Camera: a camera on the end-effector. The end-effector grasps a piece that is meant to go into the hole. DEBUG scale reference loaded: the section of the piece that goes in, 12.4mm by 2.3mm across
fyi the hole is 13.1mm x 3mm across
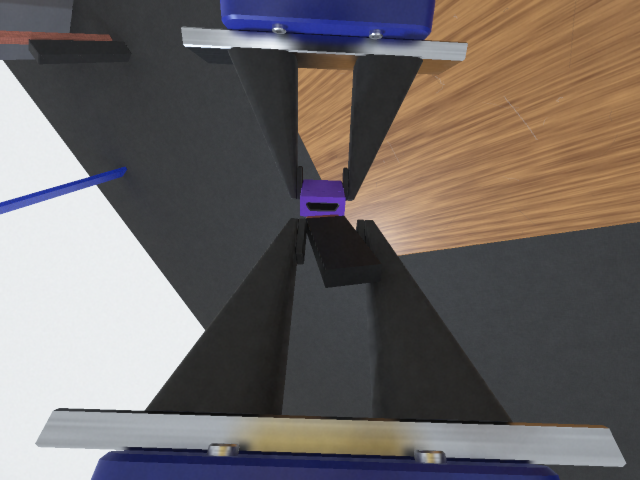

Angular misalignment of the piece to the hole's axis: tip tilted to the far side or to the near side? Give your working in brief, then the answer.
Tip at (322,217)
30 mm back along its center line: (341,253)
If it were straight, that would be at (323,261)
The difference has a component of 6.0 px to the near side
At about 2.91 px/mm, that's 6.0 / 2.91 = 2.1 mm
Its tail end leans asin(2.1 / 30) = 4° that way, so its tip points to the far side
Answer: far side
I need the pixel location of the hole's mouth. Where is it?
(322,207)
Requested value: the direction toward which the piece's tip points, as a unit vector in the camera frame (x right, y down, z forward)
[-0.20, -0.42, 0.88]
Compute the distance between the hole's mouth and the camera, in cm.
11.4 cm
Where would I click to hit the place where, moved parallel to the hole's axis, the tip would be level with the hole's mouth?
(322,206)
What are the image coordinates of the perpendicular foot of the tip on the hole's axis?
(322,218)
